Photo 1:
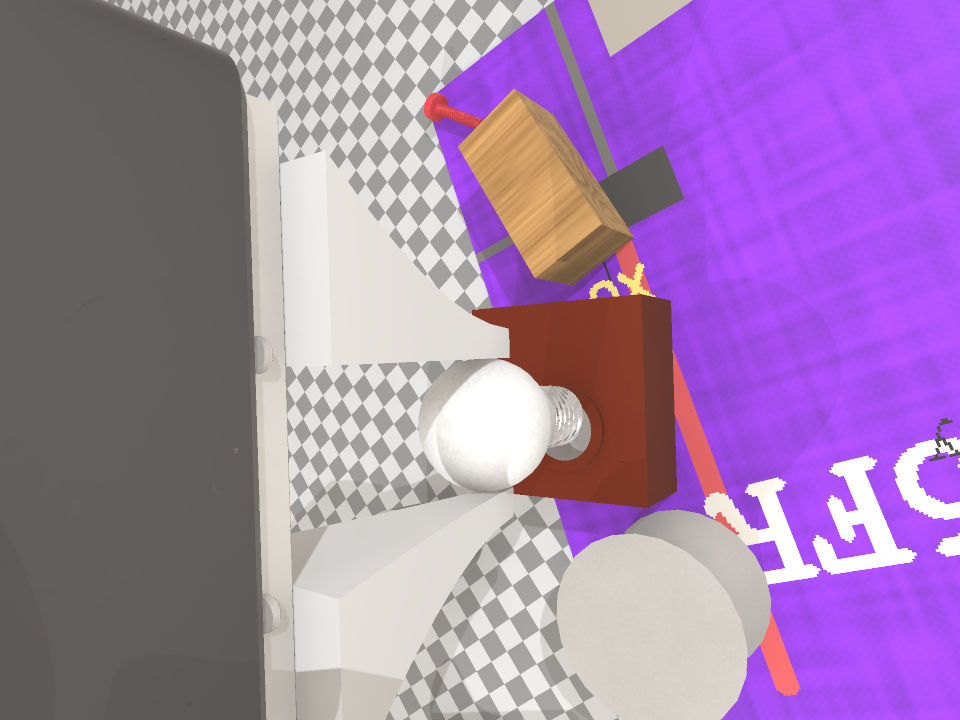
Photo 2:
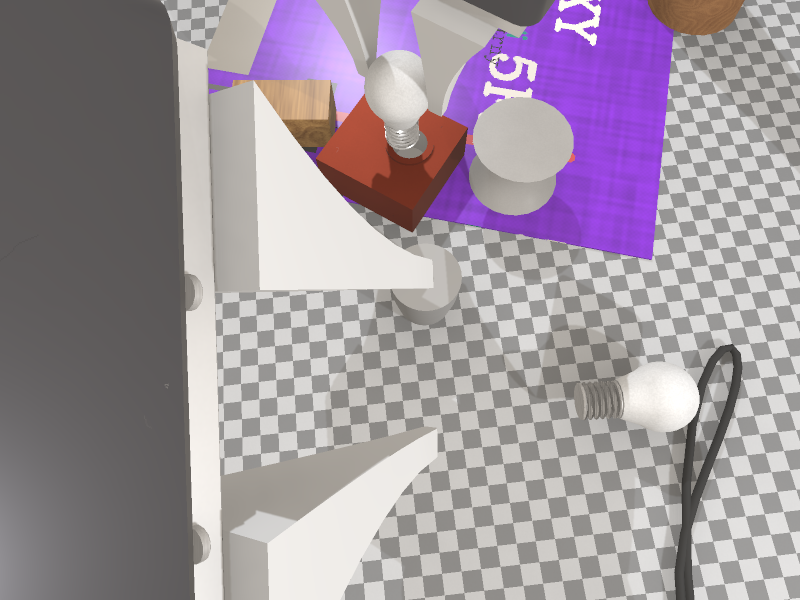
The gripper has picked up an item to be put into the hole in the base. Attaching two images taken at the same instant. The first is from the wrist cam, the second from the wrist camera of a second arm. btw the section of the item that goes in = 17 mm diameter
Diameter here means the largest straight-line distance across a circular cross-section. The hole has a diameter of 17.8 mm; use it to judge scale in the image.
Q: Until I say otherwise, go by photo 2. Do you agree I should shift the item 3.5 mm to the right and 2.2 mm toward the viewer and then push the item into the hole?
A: Yes. It's already straight, so go ahead.
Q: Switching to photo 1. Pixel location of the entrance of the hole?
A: [562, 429]
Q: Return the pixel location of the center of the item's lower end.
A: [557, 415]
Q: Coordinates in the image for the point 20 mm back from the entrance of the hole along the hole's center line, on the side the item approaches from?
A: [526, 436]
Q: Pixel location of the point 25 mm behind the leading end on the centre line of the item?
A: [510, 421]
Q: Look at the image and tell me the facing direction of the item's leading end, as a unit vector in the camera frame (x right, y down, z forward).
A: [0.57, 0.01, 0.82]
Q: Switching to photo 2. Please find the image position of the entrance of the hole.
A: [409, 142]
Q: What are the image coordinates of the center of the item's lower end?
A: [402, 136]
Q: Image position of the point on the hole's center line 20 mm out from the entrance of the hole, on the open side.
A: [409, 118]
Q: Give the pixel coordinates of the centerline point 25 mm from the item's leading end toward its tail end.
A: [400, 104]
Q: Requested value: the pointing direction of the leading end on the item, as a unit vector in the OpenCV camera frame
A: [0.04, 0.35, 0.94]
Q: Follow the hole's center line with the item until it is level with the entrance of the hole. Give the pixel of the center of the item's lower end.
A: [402, 139]
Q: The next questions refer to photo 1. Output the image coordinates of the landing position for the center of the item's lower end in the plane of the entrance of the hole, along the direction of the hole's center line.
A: [561, 414]
